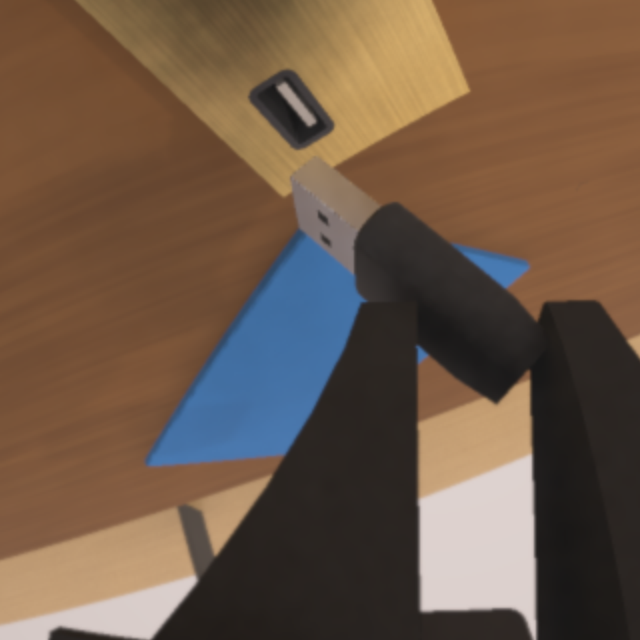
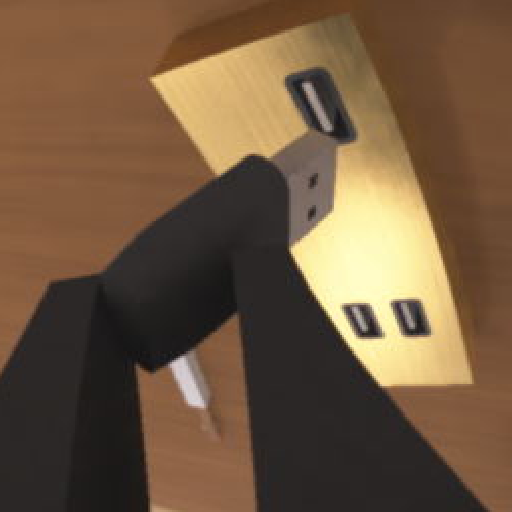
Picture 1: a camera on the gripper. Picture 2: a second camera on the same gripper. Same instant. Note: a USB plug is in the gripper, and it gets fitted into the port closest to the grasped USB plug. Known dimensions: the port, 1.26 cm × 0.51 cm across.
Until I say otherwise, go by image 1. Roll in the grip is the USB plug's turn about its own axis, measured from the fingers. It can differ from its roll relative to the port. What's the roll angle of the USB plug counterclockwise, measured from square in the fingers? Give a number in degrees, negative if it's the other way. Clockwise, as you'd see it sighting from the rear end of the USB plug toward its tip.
-7

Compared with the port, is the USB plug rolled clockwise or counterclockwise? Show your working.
Across its tip, its midline runs from [293, 203] to [319, 182]
Matched to the port, that would run from [295, 206] to [318, 179]
So it's rolled about 21° clockwise
Answer: Clockwise

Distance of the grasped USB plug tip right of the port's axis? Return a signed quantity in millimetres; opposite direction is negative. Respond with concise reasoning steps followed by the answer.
Tip at [306, 192], port at [293, 111]
Gap along the axis ≈ 15.0 mm
Pushed straight in, it lands at [281, 120]
Its miss has a component of 14.4 px left
Scale that way ≈ 7.0 px/mm
Offset = 14.4 / 7.0 = 2.1 mm
Answer: -2.1

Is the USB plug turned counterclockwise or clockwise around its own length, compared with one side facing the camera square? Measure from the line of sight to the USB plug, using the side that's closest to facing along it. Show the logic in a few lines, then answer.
Across its tip, its midline runs from [293, 203] to [319, 182]
Square to the camera, that would run from [295, 206] to [317, 179]
So it's rolled about 22° clockwise
Answer: Clockwise

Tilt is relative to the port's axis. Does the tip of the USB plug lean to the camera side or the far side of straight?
It leans to the camera side, by 11°.

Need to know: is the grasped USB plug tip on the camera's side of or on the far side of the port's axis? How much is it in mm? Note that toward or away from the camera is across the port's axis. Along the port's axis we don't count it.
0.8 mm to the far side
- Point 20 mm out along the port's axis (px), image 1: [331, 211]
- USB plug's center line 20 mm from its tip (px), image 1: [423, 290]
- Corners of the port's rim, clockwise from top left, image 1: [255, 95], [286, 74], [328, 127], [299, 145]
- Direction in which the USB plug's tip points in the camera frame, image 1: [-0.75, -0.64, 0.17]
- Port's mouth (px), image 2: [322, 109]
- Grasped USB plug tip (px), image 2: [323, 170]
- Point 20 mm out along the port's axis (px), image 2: [303, 200]
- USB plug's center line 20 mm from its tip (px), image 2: [224, 249]
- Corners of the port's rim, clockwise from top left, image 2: [290, 81], [321, 73], [351, 137], [322, 143]
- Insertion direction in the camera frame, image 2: [0.35, -0.80, 0.49]
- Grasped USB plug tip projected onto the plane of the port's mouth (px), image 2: [334, 105]

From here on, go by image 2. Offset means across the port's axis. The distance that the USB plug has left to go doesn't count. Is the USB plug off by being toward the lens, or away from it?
Toward the lens, 1.3 mm.

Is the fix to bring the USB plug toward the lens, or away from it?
Away from the lens, 1.3 mm.
